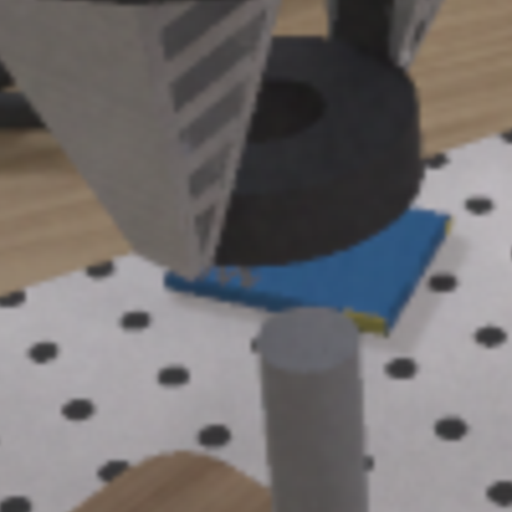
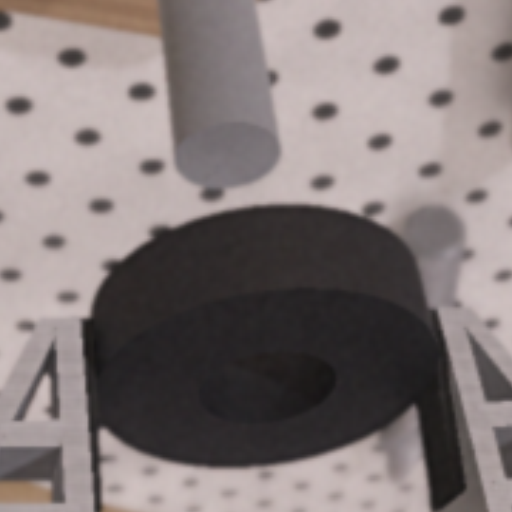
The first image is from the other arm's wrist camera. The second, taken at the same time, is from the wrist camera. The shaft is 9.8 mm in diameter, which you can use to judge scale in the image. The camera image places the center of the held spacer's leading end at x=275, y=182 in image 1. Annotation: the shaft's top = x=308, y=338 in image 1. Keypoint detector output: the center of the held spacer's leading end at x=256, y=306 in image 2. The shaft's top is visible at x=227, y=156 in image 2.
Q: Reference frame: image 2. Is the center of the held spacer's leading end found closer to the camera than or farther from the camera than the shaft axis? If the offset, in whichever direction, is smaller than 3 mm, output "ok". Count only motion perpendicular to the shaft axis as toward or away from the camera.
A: ok

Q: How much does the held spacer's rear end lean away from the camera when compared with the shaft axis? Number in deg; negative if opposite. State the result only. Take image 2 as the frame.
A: -3.2

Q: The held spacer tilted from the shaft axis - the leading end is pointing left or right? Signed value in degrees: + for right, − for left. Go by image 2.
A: -1.3

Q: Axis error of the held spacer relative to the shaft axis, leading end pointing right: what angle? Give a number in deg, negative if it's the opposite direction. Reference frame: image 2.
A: -1.3
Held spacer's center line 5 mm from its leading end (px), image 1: x=269, y=136
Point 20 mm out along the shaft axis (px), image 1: x=295, y=163
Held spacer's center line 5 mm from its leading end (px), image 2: x=263, y=359
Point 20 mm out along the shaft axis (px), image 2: x=251, y=353
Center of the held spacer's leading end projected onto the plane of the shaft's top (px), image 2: x=234, y=140
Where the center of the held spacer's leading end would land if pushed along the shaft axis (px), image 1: x=287, y=330

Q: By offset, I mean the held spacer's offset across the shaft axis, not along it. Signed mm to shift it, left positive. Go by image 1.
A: -1.9 mm

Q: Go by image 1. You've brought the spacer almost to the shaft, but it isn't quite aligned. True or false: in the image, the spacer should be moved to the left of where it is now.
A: False
